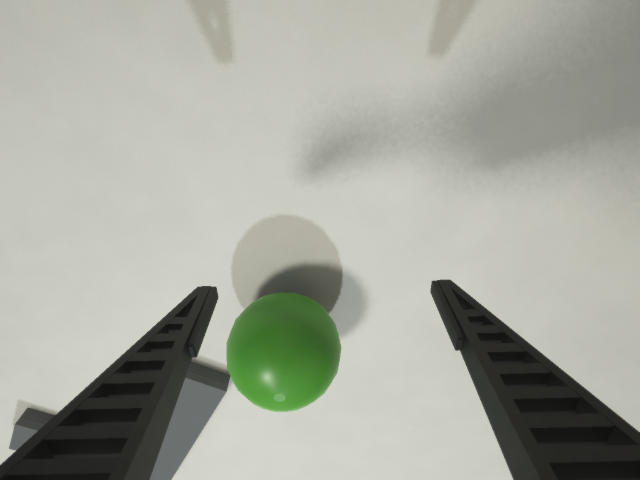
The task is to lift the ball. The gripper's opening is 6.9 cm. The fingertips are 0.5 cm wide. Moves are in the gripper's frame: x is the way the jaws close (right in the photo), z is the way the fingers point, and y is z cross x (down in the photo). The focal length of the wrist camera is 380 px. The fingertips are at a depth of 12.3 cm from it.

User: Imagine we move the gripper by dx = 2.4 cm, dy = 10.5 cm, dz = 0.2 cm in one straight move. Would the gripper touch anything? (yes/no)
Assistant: no

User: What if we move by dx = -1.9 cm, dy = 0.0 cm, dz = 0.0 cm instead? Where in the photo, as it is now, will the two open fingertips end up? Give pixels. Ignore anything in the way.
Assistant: (158, 292) and (371, 286)

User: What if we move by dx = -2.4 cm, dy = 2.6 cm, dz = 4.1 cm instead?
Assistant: (194, 283) and (346, 279)

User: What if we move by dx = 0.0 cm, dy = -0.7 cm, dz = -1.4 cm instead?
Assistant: (203, 301) and (446, 295)

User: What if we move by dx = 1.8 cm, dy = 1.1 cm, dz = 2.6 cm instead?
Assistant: (281, 271) and (455, 267)

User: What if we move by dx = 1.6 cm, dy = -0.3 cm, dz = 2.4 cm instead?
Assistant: (272, 244) and (456, 239)

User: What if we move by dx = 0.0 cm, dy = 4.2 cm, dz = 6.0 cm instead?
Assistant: (257, 286) and (390, 283)

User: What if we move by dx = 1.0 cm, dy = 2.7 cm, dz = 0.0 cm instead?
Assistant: (257, 352) and (449, 347)

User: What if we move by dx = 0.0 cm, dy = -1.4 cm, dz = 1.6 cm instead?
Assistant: (220, 229) and (422, 223)
